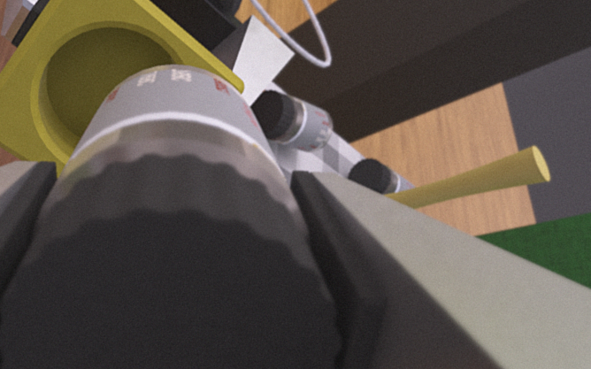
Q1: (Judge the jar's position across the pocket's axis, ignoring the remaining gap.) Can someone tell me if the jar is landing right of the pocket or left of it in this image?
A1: It's landing right of it.
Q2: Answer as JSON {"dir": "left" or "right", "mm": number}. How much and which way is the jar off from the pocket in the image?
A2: {"dir": "right", "mm": 11}
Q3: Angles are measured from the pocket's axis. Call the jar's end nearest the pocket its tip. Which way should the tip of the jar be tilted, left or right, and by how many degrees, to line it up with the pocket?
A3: Left, 9 degrees
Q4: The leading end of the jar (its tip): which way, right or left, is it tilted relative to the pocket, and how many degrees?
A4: Right, 9°
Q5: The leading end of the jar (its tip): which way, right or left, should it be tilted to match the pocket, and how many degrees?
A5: Left, 9°
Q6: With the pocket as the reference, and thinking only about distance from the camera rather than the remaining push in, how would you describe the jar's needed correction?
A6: Closer to the camera
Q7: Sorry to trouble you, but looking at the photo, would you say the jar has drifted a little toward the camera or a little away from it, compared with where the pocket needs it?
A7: away
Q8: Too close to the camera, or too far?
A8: Too far.
